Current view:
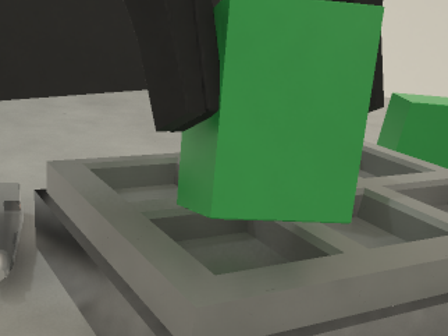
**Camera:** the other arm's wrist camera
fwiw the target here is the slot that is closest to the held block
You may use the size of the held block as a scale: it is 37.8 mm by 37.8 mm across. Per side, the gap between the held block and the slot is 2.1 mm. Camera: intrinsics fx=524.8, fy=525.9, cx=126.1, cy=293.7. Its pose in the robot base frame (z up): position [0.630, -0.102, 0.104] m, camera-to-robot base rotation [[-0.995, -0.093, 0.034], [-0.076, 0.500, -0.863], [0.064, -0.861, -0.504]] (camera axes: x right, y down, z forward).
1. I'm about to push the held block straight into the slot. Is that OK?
No. Swing the held block's top 5° to the right and 15° toward the viewer, pivoting on its bottom. Twist it 18° anticlockwise, as seen from its top. Shift the held block 4 mm to the left and 9 mm away from the viewer. Then guide it straight in.
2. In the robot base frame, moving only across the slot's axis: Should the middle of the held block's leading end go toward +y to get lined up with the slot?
No
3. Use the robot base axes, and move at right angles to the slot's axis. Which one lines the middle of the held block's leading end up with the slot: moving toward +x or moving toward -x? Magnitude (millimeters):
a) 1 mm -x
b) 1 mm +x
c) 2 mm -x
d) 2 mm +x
d
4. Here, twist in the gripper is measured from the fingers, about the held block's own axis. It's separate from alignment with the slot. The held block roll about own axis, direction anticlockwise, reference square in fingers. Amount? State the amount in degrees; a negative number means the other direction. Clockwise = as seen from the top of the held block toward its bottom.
-17
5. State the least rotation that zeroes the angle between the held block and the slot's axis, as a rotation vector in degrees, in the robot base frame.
[-16, -2, 0]
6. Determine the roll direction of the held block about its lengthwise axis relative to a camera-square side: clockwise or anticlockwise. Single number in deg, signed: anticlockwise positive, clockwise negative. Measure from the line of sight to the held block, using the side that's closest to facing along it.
22
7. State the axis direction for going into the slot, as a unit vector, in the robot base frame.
[0.00, 0.00, -1.00]
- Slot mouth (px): (237, 231)
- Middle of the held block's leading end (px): (254, 213)
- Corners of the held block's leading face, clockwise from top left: (176, 205), (288, 209), (350, 223), (210, 218)
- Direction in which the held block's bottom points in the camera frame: [-0.05, 0.97, 0.25]
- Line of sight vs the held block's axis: 85°
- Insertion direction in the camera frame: [-0.06, 0.86, 0.50]
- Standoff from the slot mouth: 10 mm
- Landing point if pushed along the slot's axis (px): (248, 244)
